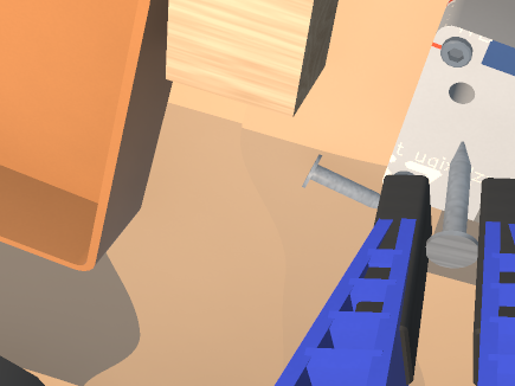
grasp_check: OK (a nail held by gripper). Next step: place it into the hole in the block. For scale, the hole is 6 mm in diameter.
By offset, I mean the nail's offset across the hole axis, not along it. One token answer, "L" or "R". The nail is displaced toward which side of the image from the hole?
R
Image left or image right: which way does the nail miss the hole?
Image right
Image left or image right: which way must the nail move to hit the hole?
Image left
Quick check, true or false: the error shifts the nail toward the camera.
False
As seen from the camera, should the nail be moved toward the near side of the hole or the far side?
near
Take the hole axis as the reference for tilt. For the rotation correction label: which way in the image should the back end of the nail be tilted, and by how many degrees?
Left, 5.9°
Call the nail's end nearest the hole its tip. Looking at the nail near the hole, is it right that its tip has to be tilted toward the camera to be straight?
No
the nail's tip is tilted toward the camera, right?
yes
